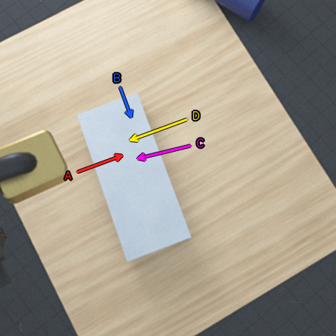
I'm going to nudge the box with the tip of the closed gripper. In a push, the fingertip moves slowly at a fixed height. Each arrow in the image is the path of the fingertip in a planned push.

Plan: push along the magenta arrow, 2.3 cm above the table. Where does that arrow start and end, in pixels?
From (190, 145) to (138, 158)

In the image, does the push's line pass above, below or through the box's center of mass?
Above it

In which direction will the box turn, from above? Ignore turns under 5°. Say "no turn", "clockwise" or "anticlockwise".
anticlockwise
